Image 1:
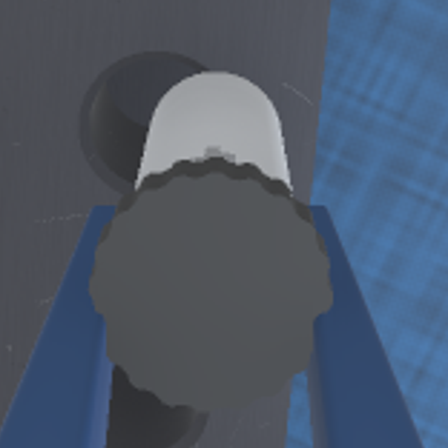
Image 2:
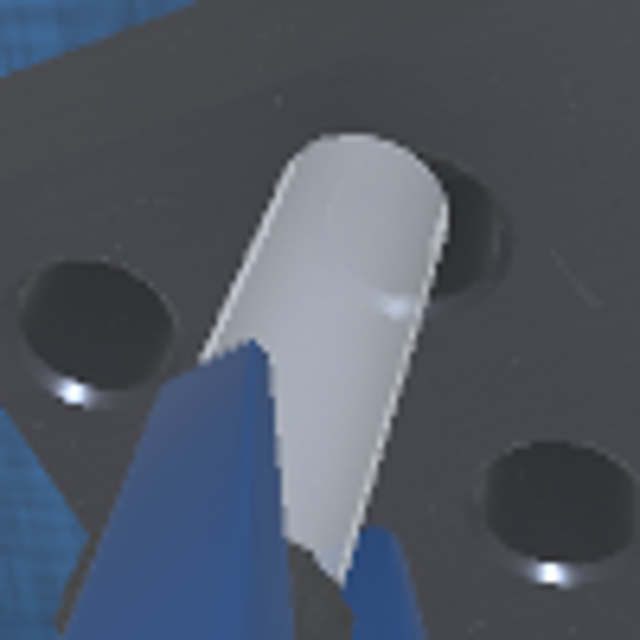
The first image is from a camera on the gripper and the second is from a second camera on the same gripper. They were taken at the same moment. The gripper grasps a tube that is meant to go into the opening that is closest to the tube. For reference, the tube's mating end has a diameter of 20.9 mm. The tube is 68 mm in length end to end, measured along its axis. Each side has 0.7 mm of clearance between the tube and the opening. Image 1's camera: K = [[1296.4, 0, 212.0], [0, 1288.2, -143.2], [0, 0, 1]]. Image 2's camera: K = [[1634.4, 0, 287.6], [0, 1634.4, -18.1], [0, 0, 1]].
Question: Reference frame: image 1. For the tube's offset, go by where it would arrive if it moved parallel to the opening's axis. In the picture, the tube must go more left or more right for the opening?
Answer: More left

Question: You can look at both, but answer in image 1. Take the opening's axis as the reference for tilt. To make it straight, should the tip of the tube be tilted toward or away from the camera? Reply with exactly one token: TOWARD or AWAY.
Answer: TOWARD

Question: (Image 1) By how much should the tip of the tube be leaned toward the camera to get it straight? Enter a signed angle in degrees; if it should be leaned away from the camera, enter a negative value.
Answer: 6°

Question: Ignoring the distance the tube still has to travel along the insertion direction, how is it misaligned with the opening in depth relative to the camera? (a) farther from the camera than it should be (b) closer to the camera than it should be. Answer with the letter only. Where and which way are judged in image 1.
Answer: b

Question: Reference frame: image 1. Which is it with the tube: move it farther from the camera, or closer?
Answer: Move it farther from the camera, 1.1 mm.
